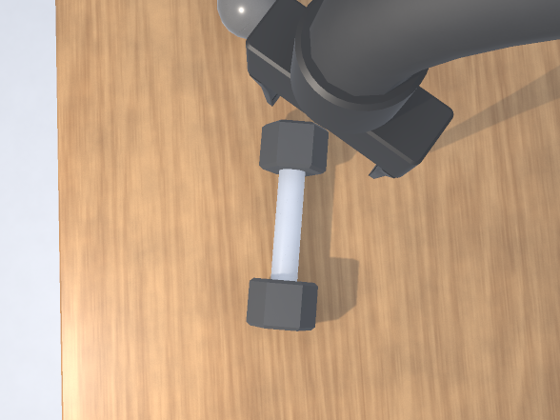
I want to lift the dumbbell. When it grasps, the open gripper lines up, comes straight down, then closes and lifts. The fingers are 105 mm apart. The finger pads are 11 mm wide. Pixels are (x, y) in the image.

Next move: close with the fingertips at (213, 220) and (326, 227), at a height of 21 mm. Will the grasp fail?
No
